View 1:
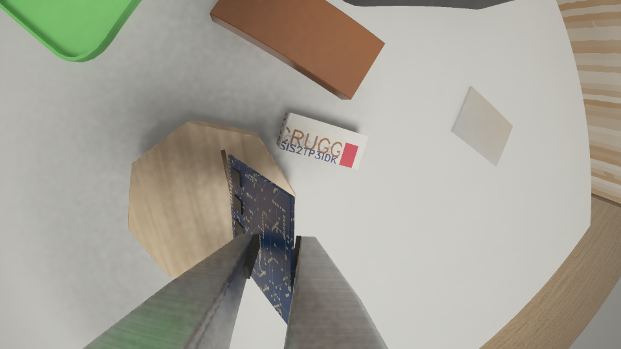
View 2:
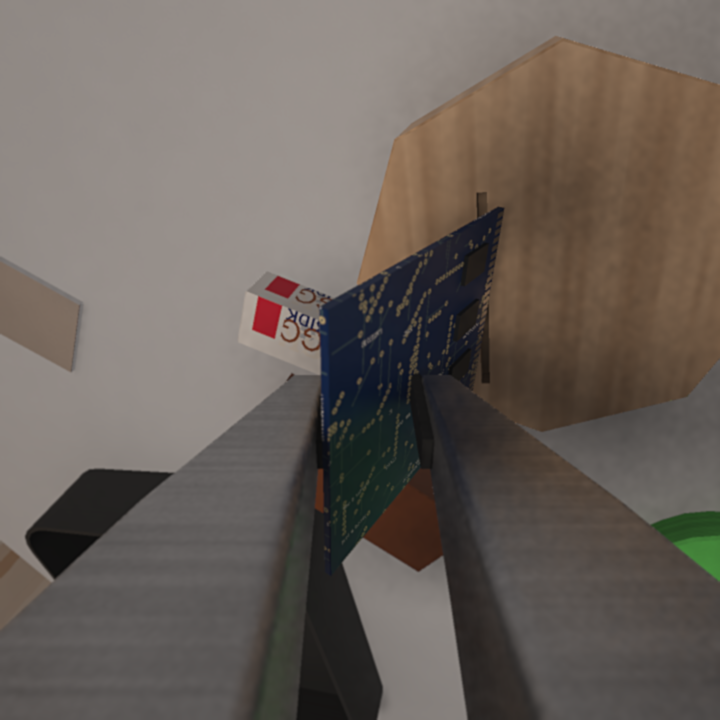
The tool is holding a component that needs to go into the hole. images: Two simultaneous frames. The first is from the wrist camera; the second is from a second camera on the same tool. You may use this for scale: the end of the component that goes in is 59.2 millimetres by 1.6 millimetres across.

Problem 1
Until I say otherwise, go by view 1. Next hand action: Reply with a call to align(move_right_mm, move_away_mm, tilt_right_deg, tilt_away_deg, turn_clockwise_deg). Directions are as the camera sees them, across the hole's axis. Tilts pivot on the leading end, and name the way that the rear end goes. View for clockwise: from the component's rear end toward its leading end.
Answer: align(0.3, -0.2, -20, 1, -9)
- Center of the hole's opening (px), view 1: (233, 199)
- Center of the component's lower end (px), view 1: (232, 206)
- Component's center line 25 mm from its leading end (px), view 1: (248, 225)
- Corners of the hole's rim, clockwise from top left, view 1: (220, 150), (224, 149), (246, 243), (242, 243)
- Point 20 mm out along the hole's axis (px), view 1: (232, 211)
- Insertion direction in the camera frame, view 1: [-0.22, -0.24, 0.94]
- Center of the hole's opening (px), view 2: (483, 298)
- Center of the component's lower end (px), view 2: (482, 318)
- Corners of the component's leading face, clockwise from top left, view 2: (497, 210), (504, 211), (470, 405), (465, 403)
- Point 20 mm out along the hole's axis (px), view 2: (479, 332)
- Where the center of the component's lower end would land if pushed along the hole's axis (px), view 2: (485, 297)
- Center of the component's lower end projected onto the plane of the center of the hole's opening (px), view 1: (232, 199)
